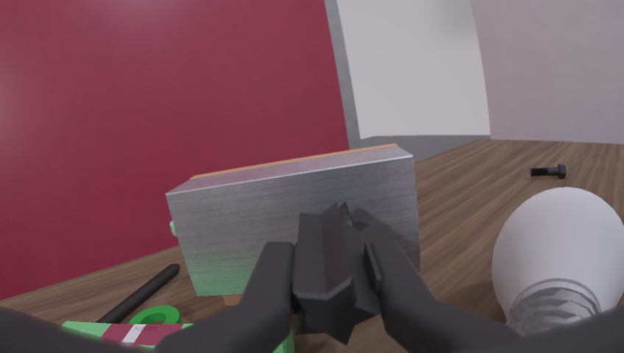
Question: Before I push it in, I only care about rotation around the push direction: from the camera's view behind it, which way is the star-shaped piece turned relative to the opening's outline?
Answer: Clockwise
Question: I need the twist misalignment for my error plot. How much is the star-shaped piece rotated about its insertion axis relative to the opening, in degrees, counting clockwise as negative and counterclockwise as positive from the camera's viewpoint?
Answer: -9.5°
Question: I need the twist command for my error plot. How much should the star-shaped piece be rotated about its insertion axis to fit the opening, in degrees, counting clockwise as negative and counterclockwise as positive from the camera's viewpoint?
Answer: 9.5°
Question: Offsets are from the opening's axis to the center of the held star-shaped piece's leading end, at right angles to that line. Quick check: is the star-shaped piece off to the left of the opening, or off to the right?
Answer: It's off to the left.
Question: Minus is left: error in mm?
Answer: -4.4 mm
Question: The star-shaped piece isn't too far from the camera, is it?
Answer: No, it isn't.
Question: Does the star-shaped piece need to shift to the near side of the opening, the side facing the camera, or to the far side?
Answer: far
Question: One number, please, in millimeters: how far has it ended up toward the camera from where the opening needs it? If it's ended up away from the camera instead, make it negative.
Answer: +4.2 mm
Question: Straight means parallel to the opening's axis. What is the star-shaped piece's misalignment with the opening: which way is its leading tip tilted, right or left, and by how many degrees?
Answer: Left, 2.3 degrees
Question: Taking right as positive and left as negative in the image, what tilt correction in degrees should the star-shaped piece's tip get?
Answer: 2.3°
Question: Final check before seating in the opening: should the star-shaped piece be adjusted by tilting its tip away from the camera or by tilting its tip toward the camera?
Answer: It should be adjusted by tilting its tip 3.5° away from the camera.
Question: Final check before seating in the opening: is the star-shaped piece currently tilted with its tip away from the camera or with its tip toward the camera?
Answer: It is tilted with its tip 3.5° toward the camera.
